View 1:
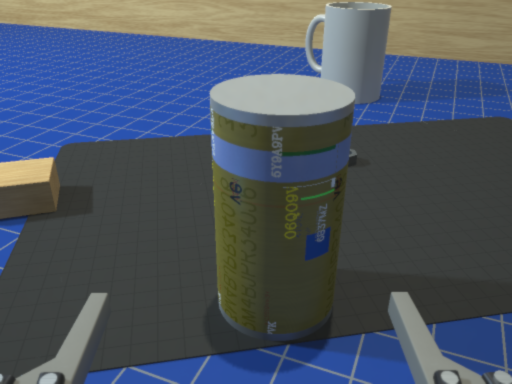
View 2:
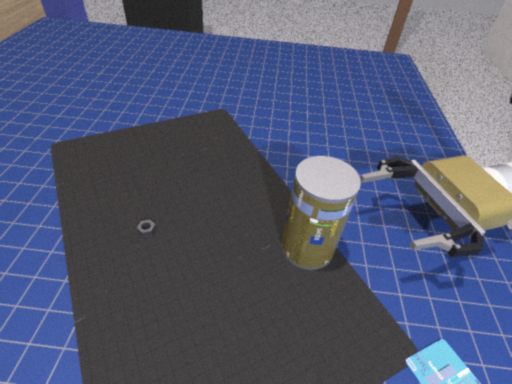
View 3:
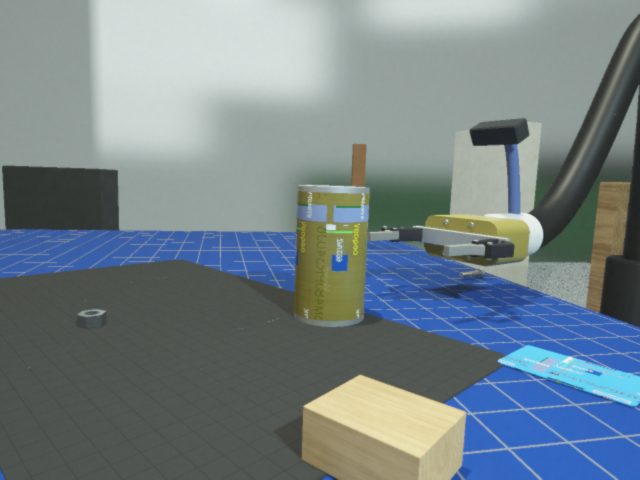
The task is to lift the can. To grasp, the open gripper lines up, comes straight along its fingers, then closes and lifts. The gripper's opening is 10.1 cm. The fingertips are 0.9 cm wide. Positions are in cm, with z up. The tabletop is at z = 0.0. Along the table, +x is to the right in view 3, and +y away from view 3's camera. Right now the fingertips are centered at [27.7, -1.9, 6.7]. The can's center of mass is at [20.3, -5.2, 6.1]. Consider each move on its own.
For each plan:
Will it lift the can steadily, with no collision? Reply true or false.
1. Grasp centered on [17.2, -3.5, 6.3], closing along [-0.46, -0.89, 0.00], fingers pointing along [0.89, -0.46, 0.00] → false
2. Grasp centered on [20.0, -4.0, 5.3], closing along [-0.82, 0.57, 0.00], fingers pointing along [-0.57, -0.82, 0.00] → true
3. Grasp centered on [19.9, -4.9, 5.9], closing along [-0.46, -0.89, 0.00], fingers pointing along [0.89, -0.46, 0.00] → true
